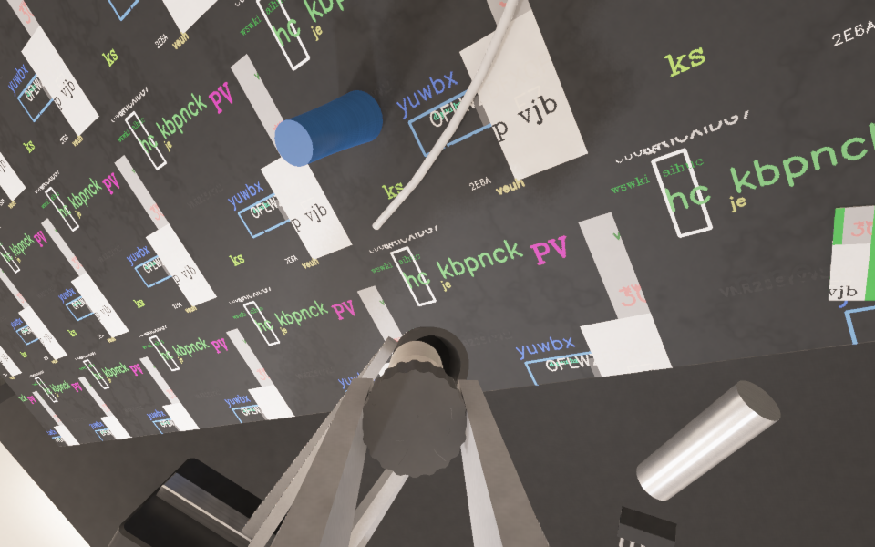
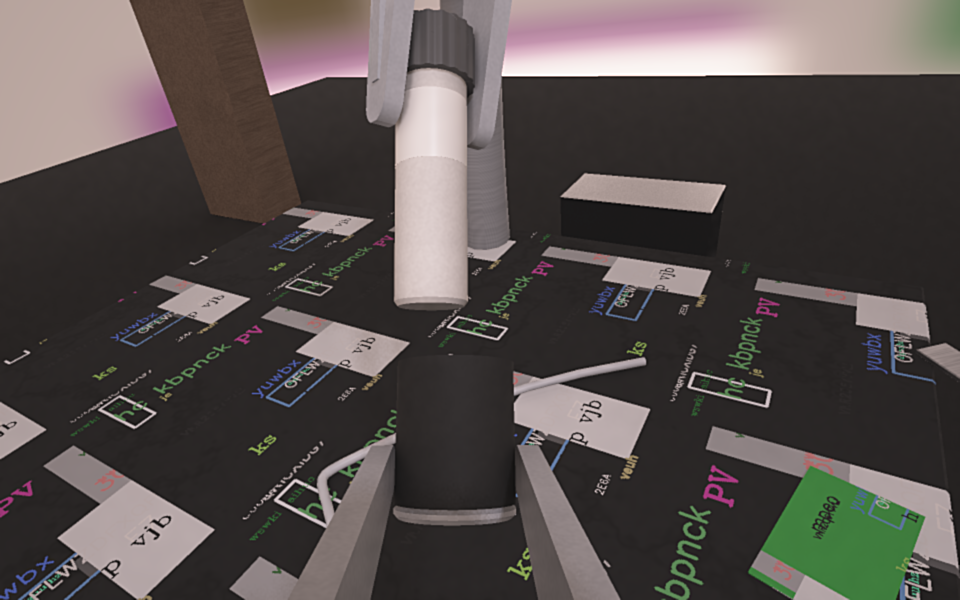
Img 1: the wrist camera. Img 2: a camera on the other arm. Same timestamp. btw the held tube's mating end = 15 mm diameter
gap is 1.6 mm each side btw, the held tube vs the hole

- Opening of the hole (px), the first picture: [431, 364]
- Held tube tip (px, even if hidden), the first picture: [415, 366]
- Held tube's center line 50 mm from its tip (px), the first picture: [414, 410]
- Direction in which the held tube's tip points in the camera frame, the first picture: [-0.02, 0.00, 1.00]
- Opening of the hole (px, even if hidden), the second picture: [455, 363]
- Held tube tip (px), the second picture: [431, 306]
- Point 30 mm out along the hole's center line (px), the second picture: [456, 225]
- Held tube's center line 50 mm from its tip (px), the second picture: [431, 75]
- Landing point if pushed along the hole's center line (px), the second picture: [430, 361]
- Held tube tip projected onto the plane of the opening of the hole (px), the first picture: [413, 363]
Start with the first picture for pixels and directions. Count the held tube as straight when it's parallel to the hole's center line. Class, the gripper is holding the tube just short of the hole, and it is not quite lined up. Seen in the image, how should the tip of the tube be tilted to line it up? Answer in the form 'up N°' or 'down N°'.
down 5°
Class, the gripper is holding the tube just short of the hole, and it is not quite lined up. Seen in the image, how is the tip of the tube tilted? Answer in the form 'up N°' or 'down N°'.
up 5°
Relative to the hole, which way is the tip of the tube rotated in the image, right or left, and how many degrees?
Right, 4 degrees
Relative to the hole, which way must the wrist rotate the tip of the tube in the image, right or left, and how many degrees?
Left, 4 degrees
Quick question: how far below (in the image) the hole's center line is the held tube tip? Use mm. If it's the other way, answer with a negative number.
-0.5
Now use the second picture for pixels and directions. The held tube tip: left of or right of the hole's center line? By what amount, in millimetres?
Left, 5.1 mm
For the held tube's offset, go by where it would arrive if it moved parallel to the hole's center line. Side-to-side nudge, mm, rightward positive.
5.1 mm
